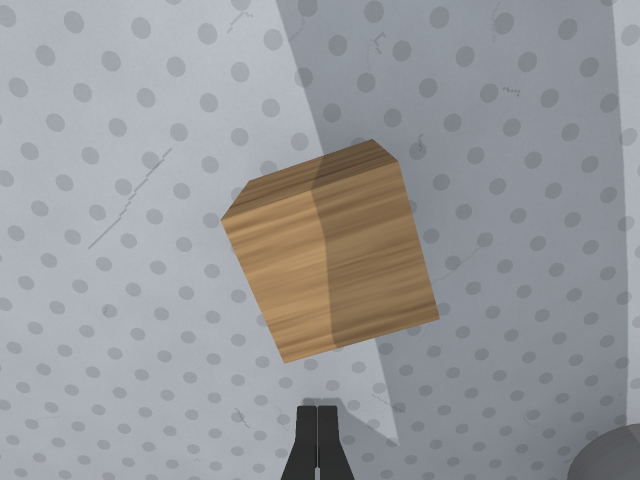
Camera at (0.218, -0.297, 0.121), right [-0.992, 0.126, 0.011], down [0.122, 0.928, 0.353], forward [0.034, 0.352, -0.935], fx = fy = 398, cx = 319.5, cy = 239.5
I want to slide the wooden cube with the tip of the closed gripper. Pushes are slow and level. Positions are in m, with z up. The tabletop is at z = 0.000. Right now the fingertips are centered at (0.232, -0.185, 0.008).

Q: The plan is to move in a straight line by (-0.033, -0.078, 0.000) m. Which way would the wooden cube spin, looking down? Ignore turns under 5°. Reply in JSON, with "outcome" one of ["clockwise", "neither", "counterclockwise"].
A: {"outcome": "counterclockwise"}

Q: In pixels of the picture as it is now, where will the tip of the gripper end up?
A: (394, 200)

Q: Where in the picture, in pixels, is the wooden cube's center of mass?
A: (332, 241)
